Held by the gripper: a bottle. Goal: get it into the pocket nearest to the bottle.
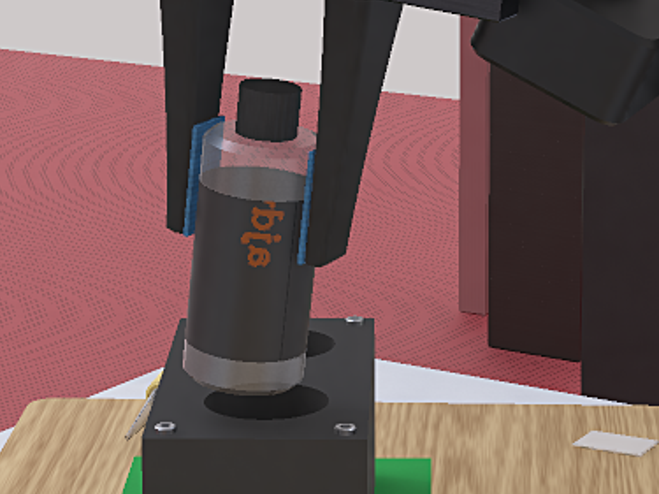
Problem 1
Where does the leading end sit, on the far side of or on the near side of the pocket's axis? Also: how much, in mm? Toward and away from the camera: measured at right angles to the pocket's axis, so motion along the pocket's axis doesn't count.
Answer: Near side, 12 mm
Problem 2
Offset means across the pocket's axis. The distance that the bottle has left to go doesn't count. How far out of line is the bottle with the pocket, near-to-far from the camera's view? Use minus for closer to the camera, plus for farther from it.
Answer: -12 mm
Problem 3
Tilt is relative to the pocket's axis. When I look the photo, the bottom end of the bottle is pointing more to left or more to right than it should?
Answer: left
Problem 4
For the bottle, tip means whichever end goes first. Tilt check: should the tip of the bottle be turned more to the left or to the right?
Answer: right
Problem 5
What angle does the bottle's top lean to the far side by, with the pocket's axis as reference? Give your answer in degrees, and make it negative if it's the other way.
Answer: -3
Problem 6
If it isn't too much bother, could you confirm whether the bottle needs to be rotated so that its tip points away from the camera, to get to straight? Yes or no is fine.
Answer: No
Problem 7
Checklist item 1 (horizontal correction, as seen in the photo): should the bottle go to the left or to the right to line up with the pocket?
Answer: Right
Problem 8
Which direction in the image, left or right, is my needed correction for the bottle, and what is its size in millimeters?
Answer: Right, 6 mm
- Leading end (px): [242, 376]
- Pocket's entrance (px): [266, 400]
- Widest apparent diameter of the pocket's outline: 125 px
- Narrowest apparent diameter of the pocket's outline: 37 px
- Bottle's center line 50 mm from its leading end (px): [261, 186]
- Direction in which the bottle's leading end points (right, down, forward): [-0.09, 0.95, 0.30]
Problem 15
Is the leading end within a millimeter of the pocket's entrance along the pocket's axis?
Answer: No
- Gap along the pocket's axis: 10 mm
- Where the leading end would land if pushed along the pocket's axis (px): [243, 415]
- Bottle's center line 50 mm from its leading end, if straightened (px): [239, 182]
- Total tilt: 7 degrees
